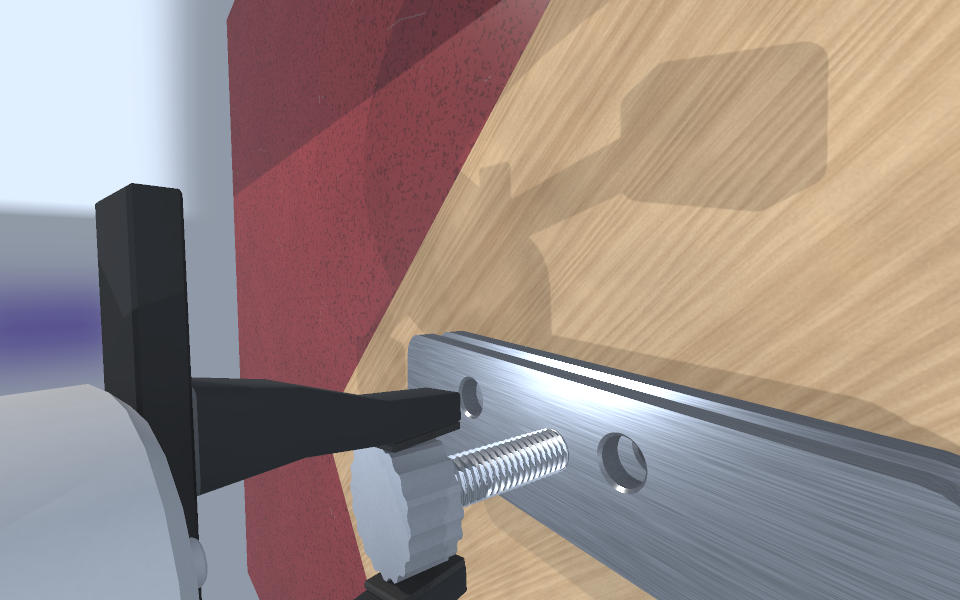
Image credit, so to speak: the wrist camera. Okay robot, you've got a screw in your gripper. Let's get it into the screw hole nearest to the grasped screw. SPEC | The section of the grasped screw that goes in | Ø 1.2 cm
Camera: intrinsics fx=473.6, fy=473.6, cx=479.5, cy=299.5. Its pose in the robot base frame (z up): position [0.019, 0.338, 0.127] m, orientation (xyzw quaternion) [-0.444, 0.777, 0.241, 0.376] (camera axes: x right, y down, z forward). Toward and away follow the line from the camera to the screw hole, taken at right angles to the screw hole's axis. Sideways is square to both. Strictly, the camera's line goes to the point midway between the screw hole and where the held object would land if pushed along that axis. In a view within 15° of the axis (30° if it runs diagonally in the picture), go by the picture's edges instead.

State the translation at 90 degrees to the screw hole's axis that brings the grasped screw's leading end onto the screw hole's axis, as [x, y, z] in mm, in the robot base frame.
[-8.8, -14.0, 0.0]

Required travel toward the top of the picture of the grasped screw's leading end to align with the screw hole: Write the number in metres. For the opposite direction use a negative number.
-0.009

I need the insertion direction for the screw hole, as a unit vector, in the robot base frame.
[0.00, 0.00, -1.00]

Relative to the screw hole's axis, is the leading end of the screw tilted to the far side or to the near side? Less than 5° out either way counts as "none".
none

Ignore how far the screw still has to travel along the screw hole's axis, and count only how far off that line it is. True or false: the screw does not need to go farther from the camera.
True

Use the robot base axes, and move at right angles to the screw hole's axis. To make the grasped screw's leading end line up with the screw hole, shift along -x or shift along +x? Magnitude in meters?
-x, 0.009 m

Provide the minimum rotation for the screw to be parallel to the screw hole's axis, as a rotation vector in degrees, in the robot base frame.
[0, 0, 0]
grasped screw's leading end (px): [553, 449]
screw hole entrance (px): [620, 462]
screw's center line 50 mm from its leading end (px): [385, 504]
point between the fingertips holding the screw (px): [445, 487]
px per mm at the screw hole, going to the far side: 3.0
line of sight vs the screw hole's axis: 41°
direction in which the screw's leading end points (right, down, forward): [0.80, -0.04, 0.60]
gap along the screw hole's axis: 0.007 m
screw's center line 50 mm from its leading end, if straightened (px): [385, 504]
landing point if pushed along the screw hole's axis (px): [571, 443]
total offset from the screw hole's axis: 0.017 m
